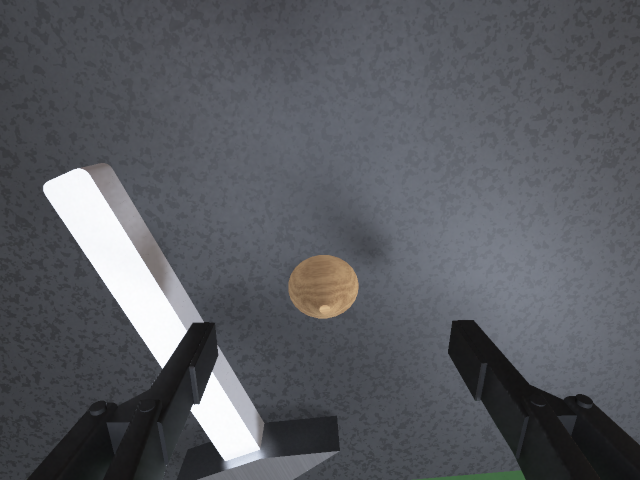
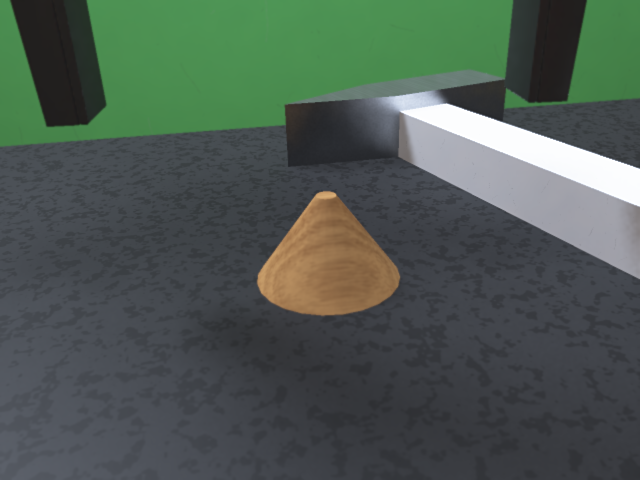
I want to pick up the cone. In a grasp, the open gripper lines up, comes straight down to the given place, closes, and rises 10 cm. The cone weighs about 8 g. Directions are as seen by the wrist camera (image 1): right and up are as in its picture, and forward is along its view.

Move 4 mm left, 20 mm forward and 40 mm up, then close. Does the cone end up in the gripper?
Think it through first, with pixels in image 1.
Open fingertips: (221, 250) and (428, 249)
Their height above the table: 18 mm
Way in: clear.
Between the pads: nothing. They close 14 mm to the side of it.
Answer: No
